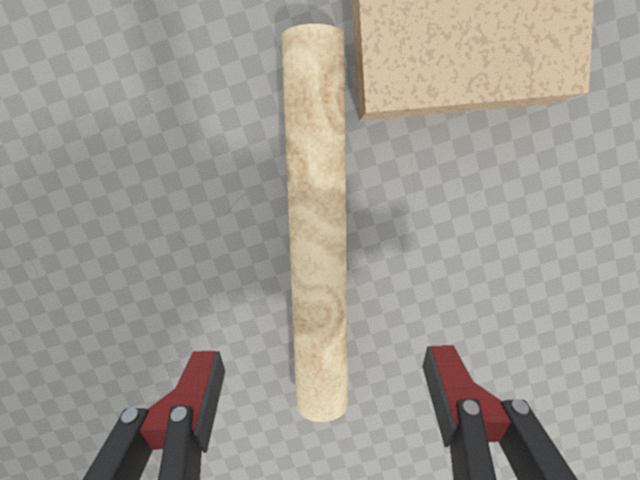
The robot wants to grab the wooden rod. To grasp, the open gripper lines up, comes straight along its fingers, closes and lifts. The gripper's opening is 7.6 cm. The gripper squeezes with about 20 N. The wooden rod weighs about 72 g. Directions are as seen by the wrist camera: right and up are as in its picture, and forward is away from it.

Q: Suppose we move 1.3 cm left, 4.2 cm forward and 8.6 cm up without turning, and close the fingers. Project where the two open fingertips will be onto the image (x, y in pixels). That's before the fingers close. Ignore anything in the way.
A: [219, 158] and [373, 154]

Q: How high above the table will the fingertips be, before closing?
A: 1.2 cm

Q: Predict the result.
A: It's held firmly, and lifts cleanly.

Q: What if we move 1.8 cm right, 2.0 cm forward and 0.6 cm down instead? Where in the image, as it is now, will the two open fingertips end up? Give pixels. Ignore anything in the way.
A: [276, 360] and [452, 356]

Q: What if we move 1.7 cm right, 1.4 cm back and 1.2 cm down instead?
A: [262, 409] and [485, 404]
